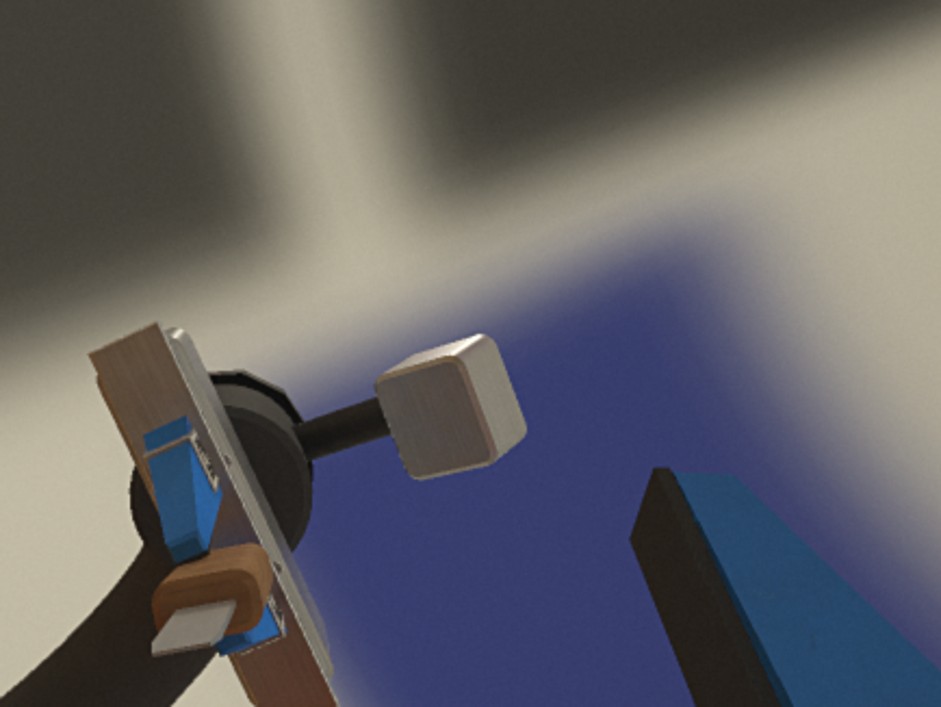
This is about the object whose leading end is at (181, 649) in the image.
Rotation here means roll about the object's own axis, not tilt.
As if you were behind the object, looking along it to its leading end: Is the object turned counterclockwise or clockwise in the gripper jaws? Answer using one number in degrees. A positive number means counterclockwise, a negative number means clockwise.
13

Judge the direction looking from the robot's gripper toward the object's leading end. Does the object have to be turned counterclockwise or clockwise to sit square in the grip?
Clockwise

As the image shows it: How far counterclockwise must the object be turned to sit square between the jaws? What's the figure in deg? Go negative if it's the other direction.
13

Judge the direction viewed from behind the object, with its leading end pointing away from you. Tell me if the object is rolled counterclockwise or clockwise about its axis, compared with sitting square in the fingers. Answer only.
Counterclockwise
